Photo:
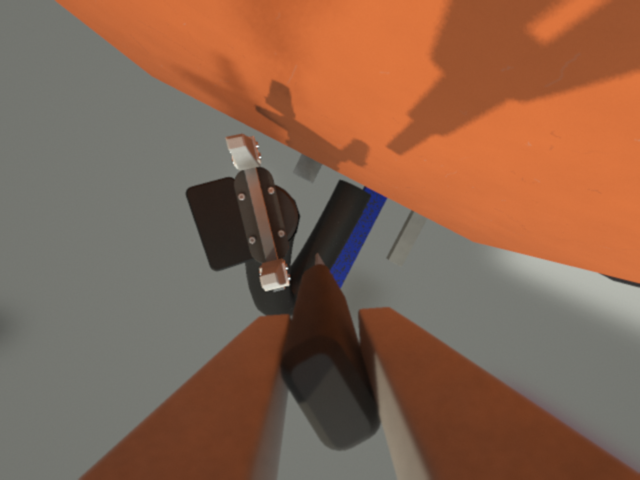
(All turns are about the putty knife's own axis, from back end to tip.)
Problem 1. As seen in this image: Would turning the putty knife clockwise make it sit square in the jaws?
yes
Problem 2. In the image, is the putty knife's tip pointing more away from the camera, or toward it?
away
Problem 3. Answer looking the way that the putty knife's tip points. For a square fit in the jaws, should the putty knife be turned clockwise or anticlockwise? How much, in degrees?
clockwise, 26 degrees
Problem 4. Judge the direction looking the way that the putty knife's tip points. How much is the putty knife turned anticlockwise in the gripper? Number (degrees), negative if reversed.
+26
